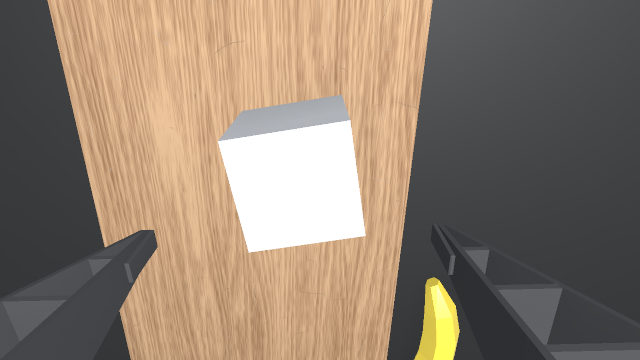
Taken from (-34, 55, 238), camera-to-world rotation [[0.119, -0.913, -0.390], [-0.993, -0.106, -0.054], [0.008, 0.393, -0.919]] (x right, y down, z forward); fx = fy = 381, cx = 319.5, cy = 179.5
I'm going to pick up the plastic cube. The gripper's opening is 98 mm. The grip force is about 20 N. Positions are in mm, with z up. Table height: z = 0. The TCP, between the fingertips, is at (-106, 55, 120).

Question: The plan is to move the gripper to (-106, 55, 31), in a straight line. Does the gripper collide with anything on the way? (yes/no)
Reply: no

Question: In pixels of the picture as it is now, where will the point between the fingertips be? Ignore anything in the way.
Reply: (302, 152)

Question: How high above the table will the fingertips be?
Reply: 31 mm

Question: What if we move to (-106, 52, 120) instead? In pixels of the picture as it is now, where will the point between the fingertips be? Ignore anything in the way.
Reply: (303, 235)

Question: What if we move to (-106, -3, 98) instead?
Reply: (434, 220)

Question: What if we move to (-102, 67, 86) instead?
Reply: (272, 181)
